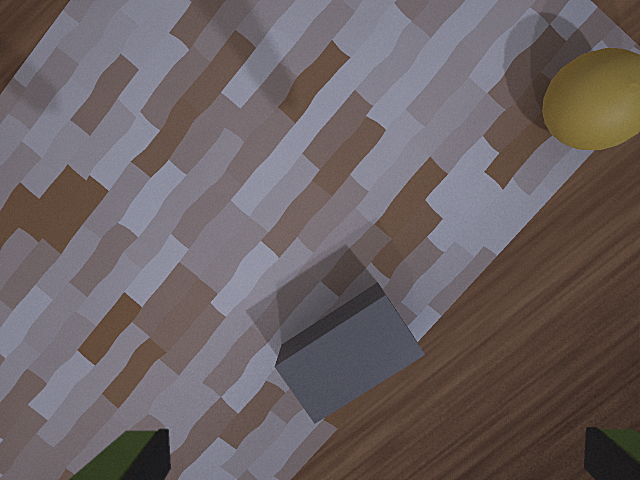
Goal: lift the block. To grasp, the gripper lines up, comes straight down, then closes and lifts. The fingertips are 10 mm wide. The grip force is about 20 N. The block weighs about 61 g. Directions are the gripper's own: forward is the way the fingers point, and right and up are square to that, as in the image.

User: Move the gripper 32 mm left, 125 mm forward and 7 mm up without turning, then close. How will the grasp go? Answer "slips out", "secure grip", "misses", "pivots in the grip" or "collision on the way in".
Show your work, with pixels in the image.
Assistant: Open fingertips: [199, 291] and [373, 290]
Their height above the table: 8 mm
Way in: a finger hits the block at [379, 298].
Answer: collision on the way in
